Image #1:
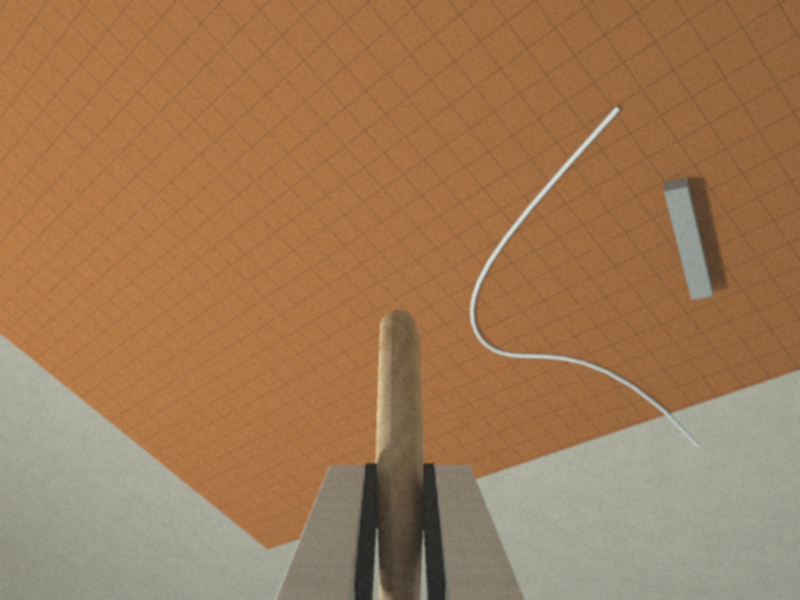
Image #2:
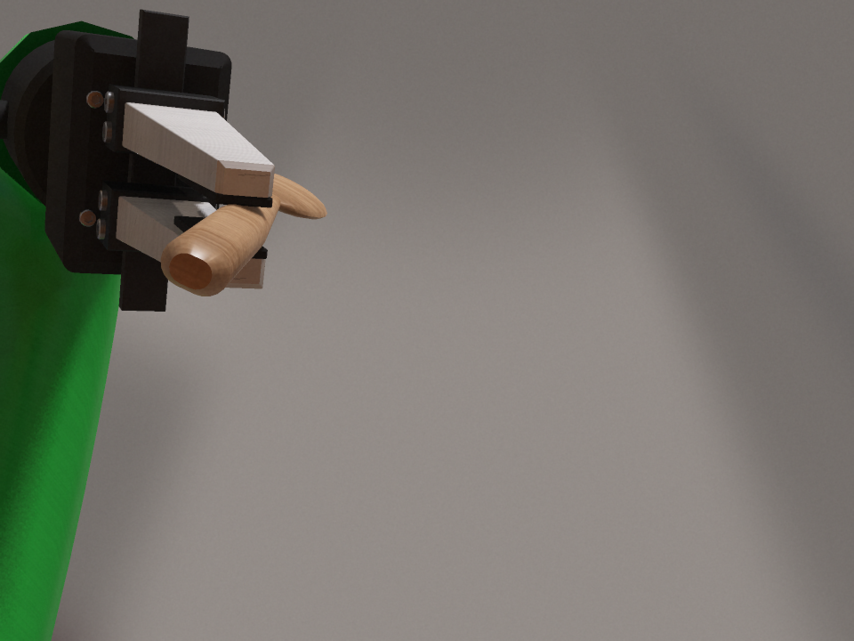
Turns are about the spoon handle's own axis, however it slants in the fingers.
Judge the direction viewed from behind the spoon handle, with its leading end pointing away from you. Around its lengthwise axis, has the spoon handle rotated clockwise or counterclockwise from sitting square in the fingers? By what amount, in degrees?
counterclockwise, 19 deg
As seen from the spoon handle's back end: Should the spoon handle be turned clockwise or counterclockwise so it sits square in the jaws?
clockwise
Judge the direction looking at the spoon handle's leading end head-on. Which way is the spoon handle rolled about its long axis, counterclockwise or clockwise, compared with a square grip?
clockwise
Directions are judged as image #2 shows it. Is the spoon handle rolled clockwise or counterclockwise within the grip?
clockwise
